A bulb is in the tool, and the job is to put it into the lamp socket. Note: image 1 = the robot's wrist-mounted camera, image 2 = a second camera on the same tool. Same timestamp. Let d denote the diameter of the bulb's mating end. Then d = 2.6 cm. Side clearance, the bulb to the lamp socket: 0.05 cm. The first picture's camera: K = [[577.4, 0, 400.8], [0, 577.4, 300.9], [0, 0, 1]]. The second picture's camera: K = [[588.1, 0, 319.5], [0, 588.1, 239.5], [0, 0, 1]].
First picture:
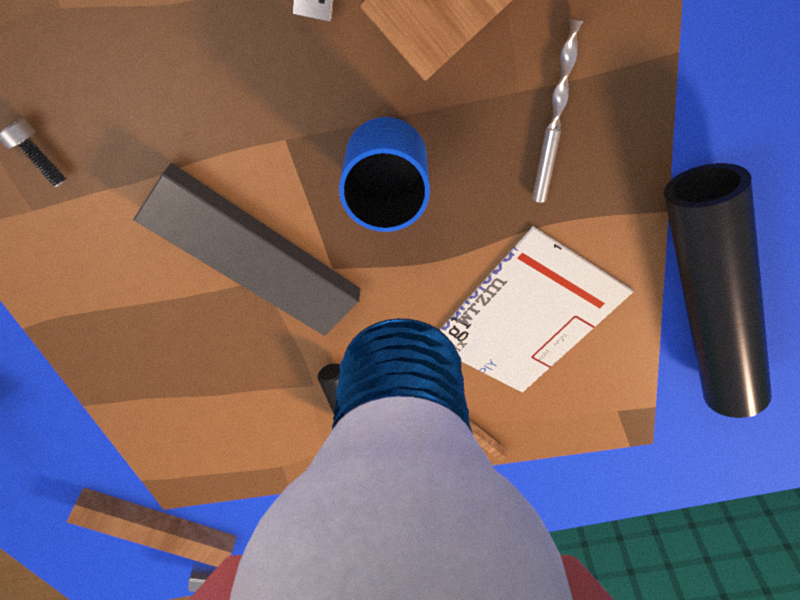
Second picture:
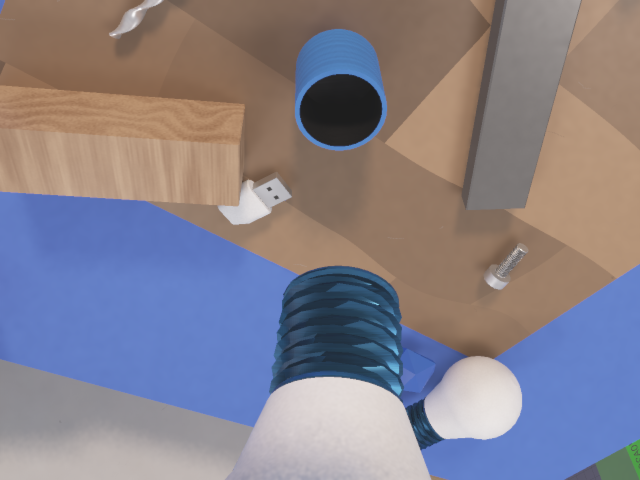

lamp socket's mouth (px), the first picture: [384, 192]
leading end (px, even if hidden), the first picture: [401, 366]
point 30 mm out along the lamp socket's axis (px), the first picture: [382, 237]
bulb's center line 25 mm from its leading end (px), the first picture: [401, 450]
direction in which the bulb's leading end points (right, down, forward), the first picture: [0.00, -0.50, 0.87]
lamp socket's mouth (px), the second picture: [340, 111]
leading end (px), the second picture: [341, 300]
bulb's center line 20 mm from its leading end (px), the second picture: [336, 383]
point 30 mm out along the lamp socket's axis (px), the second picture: [345, 166]
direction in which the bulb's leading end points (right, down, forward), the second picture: [0.07, -0.73, 0.68]
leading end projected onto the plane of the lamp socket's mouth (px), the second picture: [329, 101]
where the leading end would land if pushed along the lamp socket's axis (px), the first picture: [401, 191]

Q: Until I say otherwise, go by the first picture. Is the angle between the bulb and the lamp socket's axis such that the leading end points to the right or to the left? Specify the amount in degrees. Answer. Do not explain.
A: 0°

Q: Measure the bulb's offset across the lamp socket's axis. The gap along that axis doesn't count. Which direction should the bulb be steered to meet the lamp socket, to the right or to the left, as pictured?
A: It should be steered to the left.

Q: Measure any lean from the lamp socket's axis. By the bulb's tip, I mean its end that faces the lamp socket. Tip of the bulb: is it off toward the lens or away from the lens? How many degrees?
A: Away from the lens, 7°

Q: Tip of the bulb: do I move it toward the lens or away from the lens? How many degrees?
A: Toward the lens, 7°
